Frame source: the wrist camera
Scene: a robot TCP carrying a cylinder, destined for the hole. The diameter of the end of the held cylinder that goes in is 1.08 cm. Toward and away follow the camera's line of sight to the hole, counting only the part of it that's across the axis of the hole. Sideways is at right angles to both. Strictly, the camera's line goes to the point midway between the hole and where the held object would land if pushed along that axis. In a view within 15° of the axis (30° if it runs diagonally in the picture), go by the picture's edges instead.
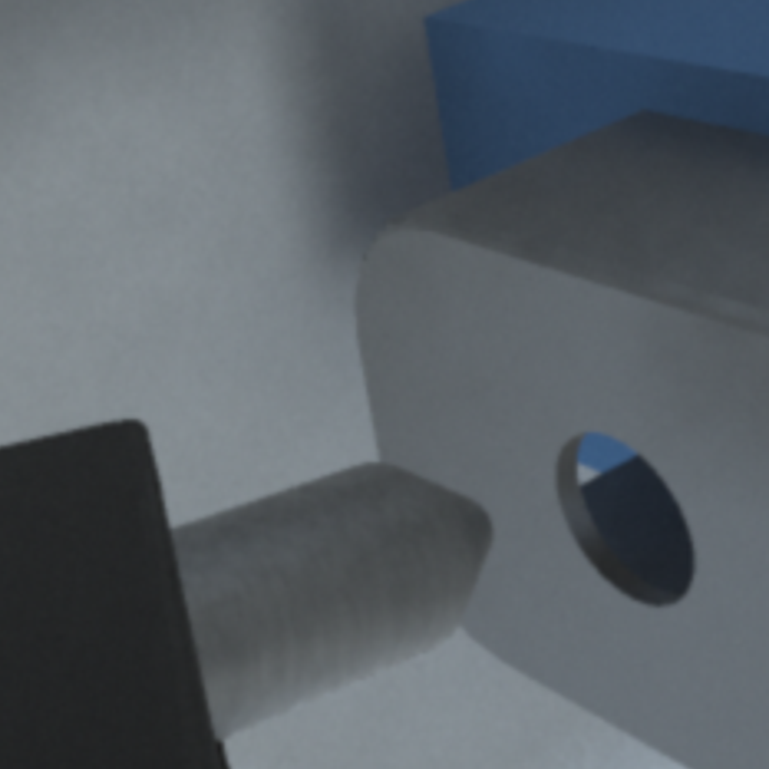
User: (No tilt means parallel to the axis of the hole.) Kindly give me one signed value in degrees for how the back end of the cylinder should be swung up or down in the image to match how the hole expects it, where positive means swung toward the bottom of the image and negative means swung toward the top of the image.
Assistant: +4°
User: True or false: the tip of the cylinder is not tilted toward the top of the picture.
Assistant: True
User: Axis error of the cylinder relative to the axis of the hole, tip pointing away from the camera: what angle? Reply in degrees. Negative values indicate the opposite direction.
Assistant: +15
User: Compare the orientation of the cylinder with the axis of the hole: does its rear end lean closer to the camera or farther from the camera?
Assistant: Closer
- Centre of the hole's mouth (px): [622, 519]
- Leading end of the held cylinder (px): [469, 526]
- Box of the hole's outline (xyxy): [555, 432, 694, 606]
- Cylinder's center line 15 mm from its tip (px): [285, 597]
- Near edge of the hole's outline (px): [672, 494]
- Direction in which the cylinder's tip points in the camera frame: [0.80, -0.15, 0.58]
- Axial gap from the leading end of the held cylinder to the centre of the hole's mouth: 10.0 mm
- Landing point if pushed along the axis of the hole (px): [596, 460]
